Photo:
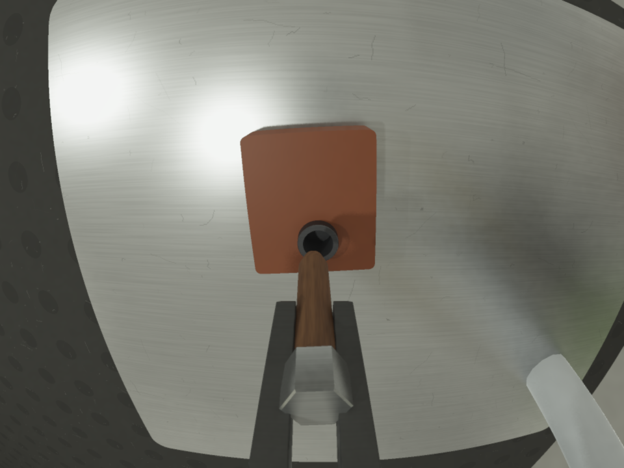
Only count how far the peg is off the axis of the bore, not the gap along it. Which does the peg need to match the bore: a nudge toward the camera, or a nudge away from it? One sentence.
It needs a nudge away from the camera.

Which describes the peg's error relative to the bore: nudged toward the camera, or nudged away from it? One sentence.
It's nudged toward the camera.

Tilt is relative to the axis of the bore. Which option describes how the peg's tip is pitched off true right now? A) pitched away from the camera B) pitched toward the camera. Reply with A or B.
B

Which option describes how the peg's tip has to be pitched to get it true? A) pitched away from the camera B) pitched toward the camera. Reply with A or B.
A

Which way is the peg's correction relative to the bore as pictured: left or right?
Right

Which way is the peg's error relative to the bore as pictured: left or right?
Left
